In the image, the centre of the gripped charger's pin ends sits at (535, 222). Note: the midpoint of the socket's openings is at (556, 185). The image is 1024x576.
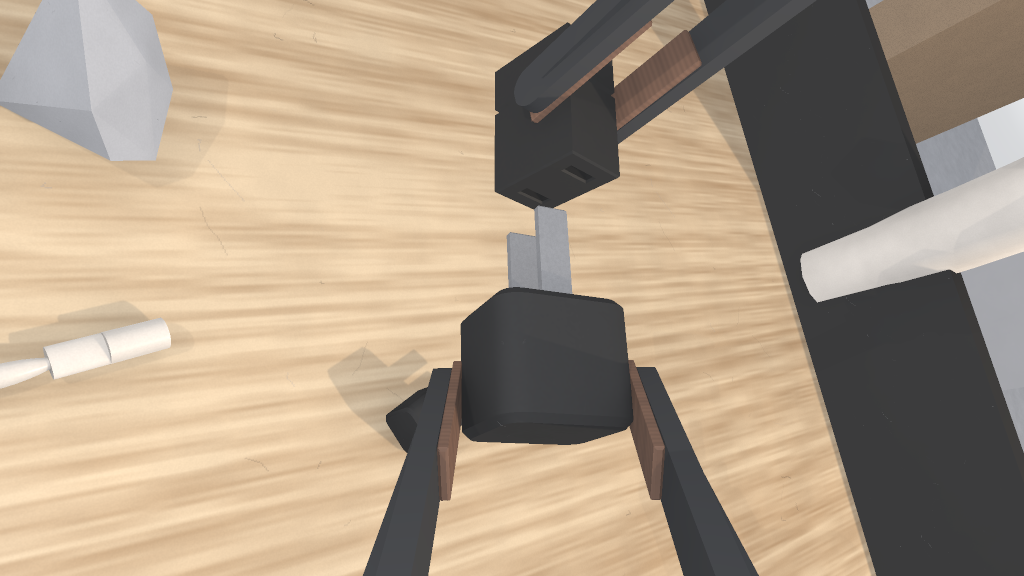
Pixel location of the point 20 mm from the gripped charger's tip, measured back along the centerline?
(540, 316)
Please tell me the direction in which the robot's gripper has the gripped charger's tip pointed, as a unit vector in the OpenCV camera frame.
[-0.04, -0.93, 0.35]
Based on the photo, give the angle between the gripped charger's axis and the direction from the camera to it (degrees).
64
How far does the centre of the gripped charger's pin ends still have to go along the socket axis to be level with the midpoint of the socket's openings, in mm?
10.5 mm
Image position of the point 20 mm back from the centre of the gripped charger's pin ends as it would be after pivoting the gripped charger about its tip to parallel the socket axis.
(537, 316)
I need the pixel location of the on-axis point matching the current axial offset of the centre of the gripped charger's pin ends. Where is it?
(557, 230)
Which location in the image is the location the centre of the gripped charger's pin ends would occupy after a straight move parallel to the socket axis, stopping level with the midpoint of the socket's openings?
(534, 176)
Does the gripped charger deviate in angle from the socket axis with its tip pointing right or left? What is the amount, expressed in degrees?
2° left
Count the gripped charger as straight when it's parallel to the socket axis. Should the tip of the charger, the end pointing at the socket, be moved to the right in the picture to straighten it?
Yes
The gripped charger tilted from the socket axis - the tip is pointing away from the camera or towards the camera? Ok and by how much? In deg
1° towards
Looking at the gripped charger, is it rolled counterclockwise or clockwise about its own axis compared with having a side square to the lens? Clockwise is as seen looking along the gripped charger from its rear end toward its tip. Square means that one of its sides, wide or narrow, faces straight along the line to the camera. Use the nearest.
Clockwise
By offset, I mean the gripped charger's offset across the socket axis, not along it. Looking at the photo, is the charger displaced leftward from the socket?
Yes
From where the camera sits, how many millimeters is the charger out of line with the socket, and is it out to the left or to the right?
4.4 mm, to the left
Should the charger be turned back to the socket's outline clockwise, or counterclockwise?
clockwise
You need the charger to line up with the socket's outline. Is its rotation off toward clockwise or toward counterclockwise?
It's off toward counterclockwise.
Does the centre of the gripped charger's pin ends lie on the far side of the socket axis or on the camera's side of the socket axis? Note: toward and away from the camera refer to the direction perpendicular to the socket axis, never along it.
Camera's side
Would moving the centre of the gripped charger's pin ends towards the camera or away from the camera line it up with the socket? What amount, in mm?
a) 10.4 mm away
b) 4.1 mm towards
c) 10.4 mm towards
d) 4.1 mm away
d
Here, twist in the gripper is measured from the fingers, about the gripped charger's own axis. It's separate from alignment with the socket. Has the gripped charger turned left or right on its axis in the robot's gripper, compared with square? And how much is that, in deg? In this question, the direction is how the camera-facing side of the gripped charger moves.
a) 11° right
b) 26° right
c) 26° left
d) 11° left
b
